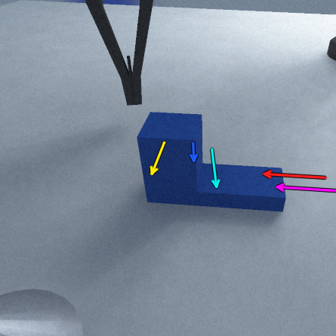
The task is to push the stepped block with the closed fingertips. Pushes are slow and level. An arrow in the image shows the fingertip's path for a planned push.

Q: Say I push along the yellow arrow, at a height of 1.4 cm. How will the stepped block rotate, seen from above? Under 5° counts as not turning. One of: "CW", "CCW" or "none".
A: CCW
